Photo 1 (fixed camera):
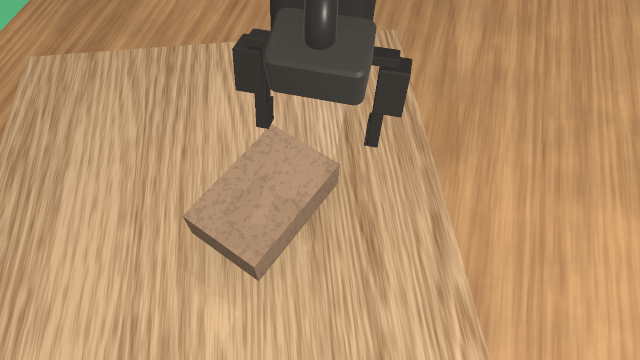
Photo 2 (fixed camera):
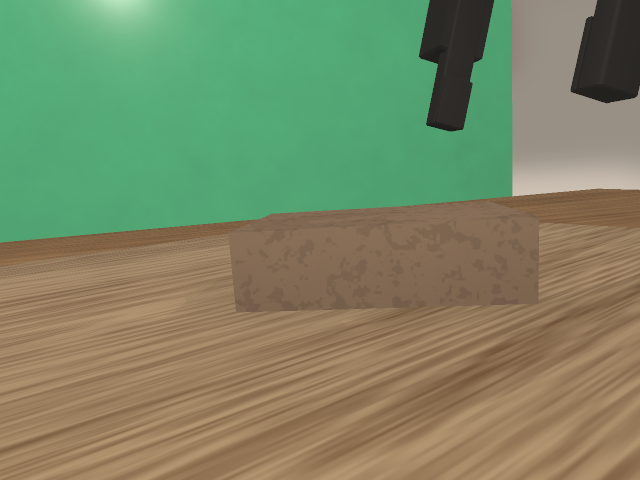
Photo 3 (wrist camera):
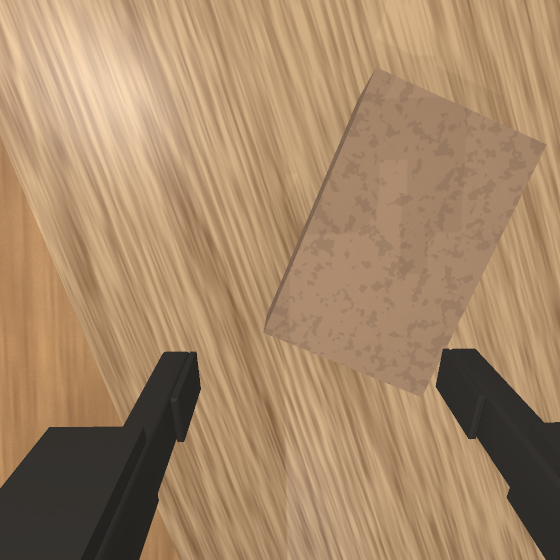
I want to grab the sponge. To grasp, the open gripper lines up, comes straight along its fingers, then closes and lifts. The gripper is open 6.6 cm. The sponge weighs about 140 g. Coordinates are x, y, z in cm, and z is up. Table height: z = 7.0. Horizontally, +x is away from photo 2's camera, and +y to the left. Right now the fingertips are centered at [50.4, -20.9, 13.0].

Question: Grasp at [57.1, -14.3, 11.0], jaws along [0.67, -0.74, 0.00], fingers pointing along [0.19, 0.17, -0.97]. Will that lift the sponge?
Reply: No
